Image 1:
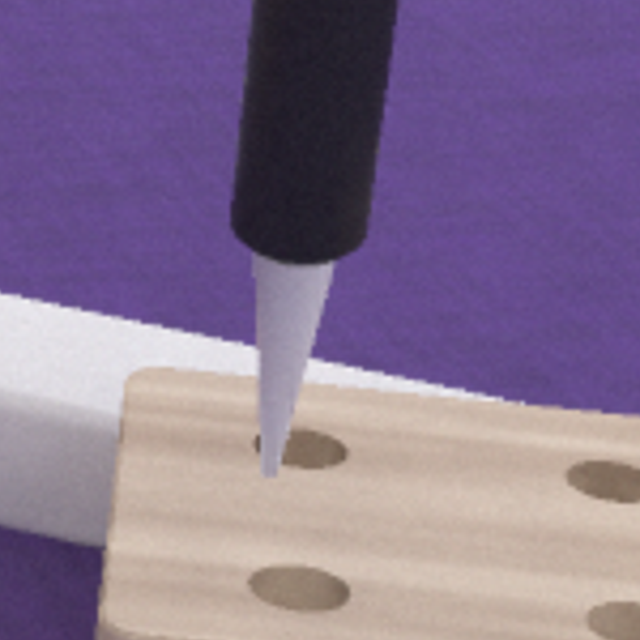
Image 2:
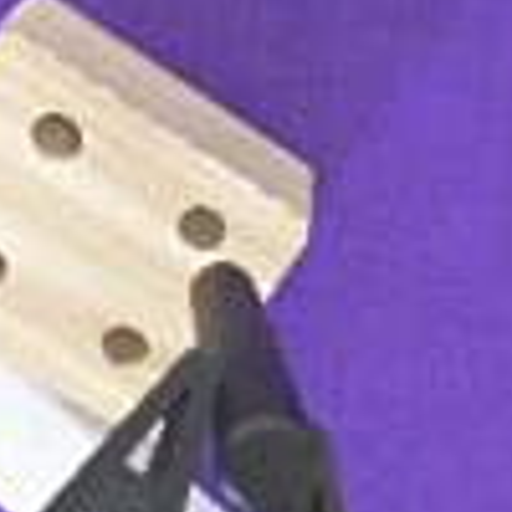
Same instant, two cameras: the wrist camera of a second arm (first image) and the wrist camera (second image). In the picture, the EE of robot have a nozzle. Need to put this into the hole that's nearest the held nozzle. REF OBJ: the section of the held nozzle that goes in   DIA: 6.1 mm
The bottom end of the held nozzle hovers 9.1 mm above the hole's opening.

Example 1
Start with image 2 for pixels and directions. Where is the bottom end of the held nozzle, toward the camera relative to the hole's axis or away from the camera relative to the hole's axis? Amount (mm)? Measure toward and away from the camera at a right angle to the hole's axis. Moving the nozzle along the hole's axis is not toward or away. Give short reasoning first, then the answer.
Image 2: tip at [215, 263], hole at [202, 228]
Image 1: tip at [268, 473], hole at [299, 588]
Let g be the gap along the axis, d the offset away from image 2's camera, and s the offset to the right in image 2
s ≈ 3.2 mm
In image 2 it looks 4.4 mm out along the axis: 0.37 g + 0.93 d - 0.02 s = 4.4
In image 1 it looks 8.1 mm out along the axis: 0.89 g + 0.42 d - 0.16 s = 8.1
Solving: g = 9.1 mm, d = 1.2 mm
So: Away, 1.2 mm
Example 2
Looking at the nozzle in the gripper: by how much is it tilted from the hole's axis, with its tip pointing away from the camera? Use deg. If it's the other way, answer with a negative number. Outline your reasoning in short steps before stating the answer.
Tip at [215, 263]
50 mm back along its center line: [237, 346]
If it were straight, that would be at [178, 419]
The difference has a component of 80.2 px toward the camera
At about 7.27 px/mm, that's 80.2 / 7.27 = 11.0 mm
Its rear end leans asin(11.0 / 50) = 13° that way, so its tip points away from the camera
So: 13
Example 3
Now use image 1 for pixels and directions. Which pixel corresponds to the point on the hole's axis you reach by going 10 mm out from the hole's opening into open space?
[316, 467]
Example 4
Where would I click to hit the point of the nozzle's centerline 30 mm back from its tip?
[309, 133]
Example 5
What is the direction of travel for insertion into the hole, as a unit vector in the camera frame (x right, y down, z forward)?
[-0.05, 0.89, 0.46]
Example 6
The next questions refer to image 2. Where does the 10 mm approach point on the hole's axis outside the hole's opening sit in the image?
[195, 252]
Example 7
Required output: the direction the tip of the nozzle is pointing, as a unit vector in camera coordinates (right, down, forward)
[-0.25, -0.36, 0.90]
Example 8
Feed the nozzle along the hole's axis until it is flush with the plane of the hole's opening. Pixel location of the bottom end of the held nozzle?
[220, 241]
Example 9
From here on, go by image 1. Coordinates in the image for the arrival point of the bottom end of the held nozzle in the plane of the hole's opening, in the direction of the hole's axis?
[254, 582]
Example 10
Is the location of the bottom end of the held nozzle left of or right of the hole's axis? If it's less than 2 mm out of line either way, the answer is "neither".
Left
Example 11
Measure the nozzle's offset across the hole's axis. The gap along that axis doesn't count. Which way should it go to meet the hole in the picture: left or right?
Right
